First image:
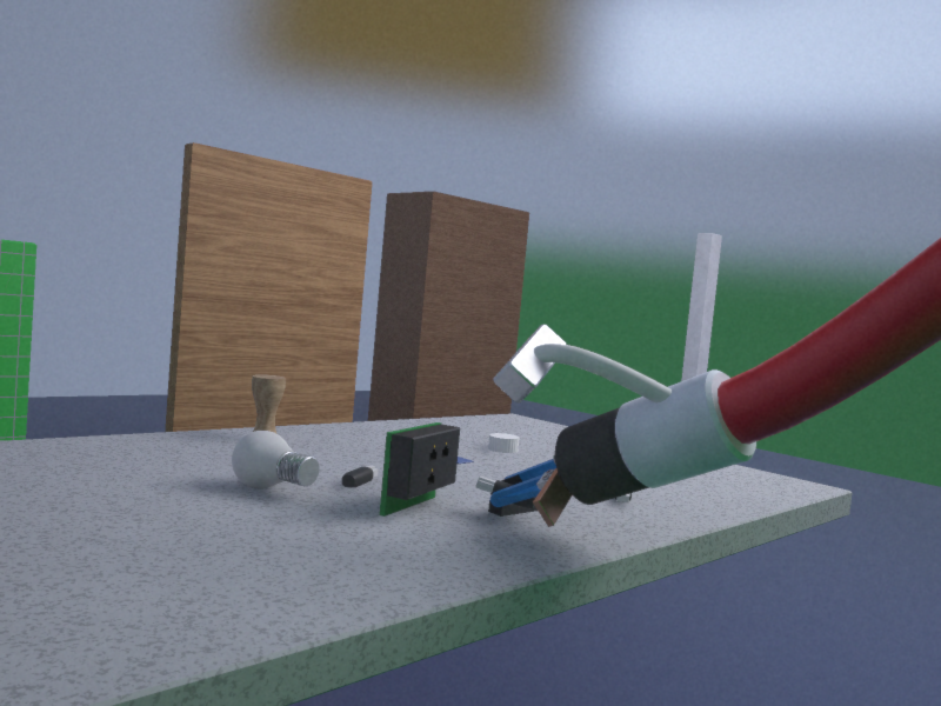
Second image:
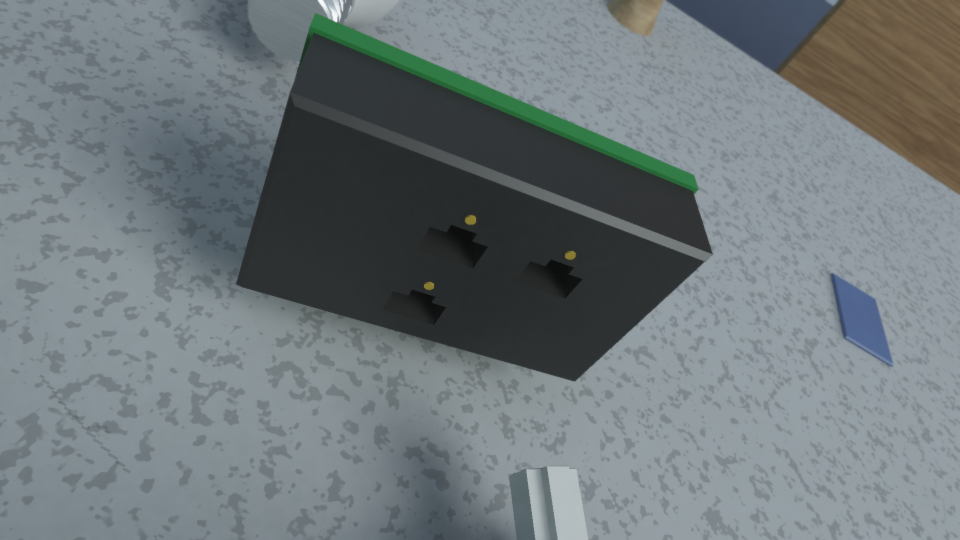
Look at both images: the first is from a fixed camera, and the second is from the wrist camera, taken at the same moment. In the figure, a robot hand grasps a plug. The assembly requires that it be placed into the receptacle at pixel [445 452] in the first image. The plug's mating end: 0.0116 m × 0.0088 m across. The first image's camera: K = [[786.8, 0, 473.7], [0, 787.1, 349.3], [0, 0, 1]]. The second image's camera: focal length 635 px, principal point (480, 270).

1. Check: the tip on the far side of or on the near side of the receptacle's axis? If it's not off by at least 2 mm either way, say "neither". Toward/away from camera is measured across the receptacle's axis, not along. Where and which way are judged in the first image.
far side

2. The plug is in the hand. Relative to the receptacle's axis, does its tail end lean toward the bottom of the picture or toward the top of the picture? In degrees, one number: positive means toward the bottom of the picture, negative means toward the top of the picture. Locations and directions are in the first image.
+7

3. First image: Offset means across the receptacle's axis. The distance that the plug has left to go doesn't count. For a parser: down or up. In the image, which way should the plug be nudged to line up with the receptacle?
up

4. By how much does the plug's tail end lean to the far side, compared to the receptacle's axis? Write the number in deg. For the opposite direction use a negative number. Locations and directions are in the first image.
+15
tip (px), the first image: (477, 482)
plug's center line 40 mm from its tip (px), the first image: (522, 497)
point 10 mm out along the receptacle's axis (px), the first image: (455, 454)
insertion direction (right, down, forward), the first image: [-0.89, -0.11, 0.44]
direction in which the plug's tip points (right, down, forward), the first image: [-0.93, -0.28, 0.22]
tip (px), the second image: (542, 471)
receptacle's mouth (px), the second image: (548, 280)
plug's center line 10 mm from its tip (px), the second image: (550, 525)
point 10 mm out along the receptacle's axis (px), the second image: (551, 320)
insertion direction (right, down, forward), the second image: [0.02, -0.74, 0.67]
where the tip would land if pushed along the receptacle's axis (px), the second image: (536, 349)
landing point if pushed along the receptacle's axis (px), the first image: (448, 476)
